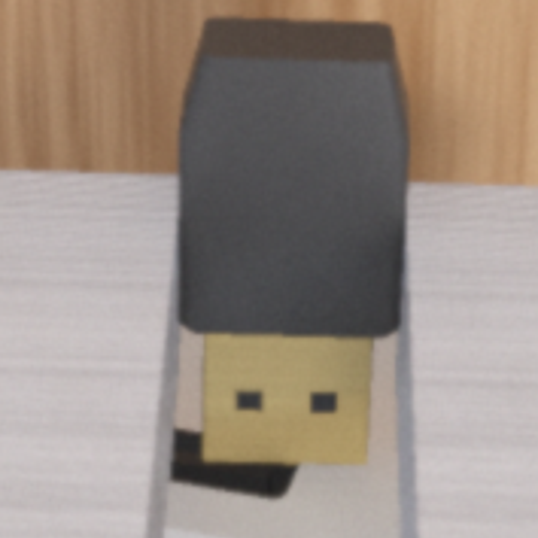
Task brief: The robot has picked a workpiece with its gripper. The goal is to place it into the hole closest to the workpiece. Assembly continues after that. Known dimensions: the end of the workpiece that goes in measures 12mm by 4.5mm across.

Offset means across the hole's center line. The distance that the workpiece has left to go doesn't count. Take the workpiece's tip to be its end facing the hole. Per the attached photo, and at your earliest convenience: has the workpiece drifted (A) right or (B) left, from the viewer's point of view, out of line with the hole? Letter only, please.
A
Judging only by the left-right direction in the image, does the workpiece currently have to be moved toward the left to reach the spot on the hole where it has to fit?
Yes
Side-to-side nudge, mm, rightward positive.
-5.9 mm
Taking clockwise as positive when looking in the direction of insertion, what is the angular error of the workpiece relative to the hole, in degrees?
-14°
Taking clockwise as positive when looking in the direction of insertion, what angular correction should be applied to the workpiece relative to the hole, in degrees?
14°
